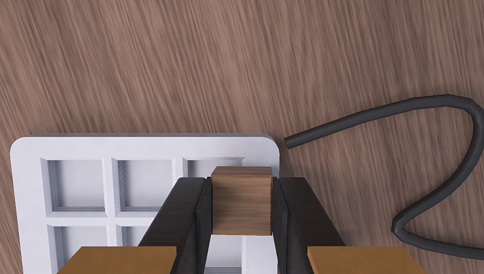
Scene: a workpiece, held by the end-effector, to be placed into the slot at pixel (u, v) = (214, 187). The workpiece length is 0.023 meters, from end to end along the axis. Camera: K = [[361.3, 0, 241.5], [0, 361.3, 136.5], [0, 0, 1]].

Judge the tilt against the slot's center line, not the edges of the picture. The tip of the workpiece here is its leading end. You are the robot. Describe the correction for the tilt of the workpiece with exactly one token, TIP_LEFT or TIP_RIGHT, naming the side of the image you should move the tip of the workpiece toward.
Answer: TIP_LEFT
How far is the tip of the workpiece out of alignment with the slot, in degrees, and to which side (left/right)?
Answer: 3 degrees, right
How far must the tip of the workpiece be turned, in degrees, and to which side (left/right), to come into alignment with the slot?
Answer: 3 degrees, left
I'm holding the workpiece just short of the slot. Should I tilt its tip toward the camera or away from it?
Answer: Toward the camera.
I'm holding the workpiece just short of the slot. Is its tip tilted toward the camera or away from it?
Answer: Away from the camera.
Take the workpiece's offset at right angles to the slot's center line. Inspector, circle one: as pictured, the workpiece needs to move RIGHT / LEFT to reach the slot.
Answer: Left
